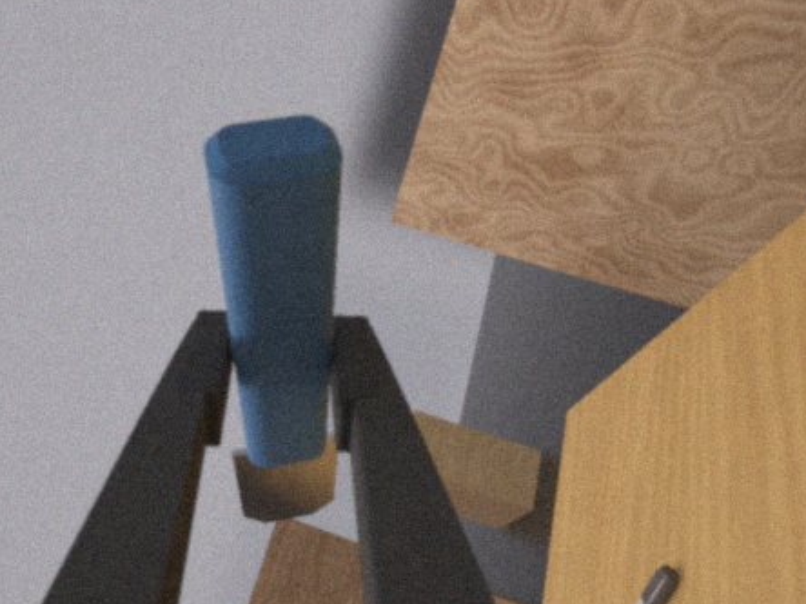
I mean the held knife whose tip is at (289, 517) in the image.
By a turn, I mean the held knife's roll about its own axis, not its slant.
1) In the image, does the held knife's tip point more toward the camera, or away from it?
away

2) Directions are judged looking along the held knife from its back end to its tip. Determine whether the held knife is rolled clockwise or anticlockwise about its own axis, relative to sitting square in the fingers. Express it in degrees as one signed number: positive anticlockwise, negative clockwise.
12
